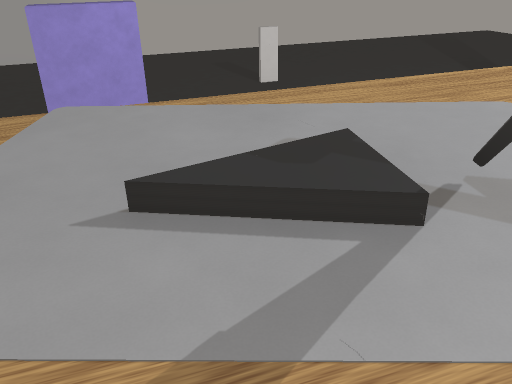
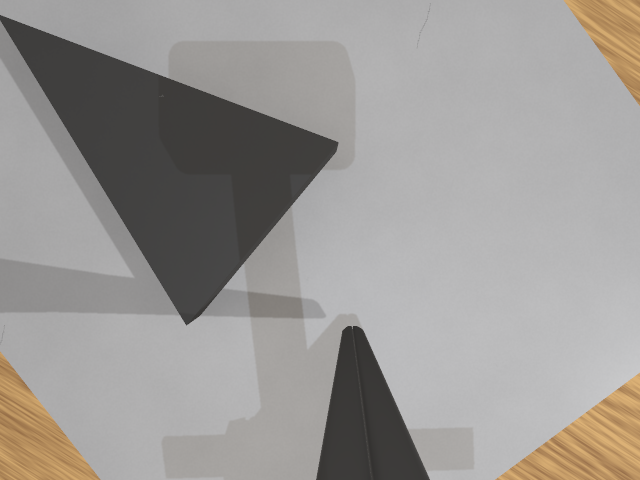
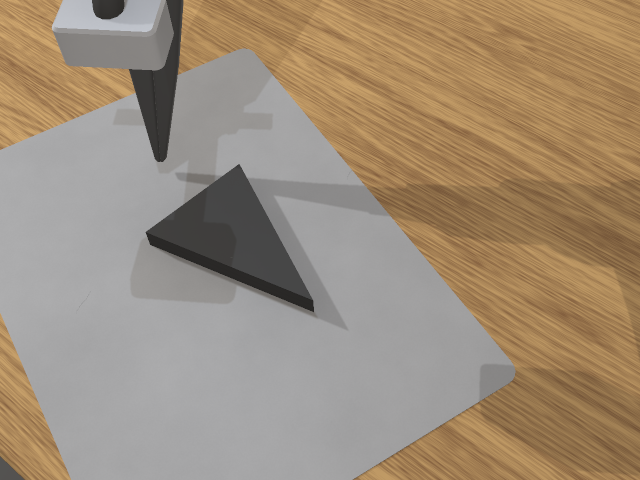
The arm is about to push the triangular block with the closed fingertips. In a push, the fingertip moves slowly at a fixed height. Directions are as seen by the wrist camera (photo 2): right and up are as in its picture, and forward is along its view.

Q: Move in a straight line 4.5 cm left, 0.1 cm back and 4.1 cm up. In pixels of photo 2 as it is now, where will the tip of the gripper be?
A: (208, 198)

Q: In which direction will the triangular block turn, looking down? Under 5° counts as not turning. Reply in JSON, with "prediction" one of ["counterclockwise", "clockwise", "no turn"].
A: {"prediction": "no turn"}
